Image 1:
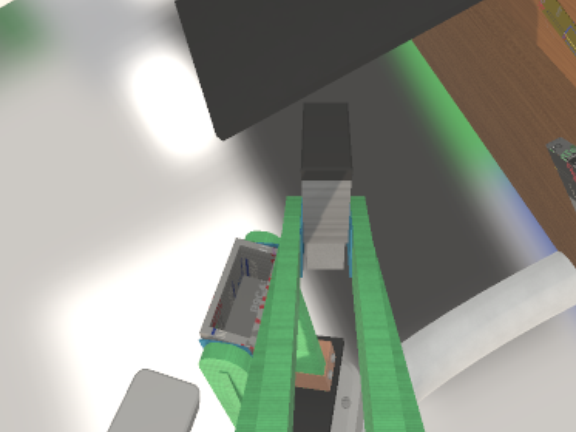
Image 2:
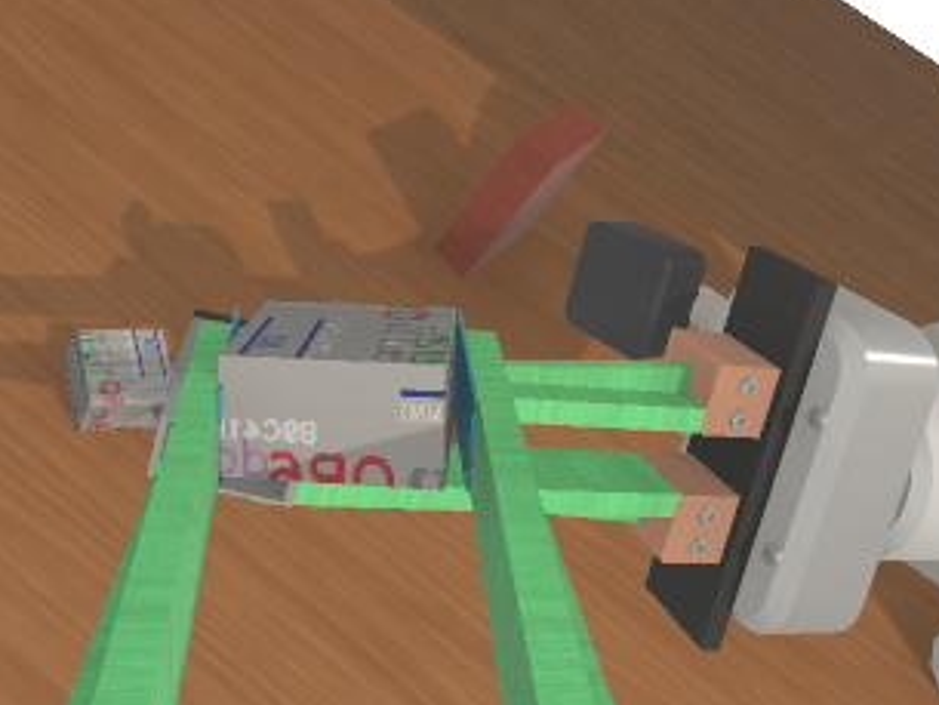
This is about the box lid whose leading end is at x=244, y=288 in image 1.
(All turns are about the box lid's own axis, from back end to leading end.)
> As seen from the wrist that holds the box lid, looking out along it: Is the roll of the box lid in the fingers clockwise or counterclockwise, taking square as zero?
counterclockwise

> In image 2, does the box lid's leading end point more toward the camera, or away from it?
away

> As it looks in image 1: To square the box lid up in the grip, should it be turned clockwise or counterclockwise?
counterclockwise
